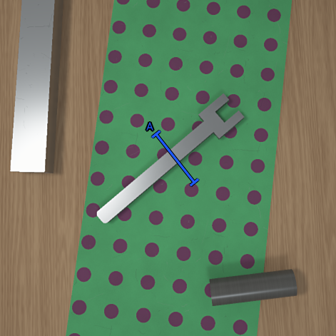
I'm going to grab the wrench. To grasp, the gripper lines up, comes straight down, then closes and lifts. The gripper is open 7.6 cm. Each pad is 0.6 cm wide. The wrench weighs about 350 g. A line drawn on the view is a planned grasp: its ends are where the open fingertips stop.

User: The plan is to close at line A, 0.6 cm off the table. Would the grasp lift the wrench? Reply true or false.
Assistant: true
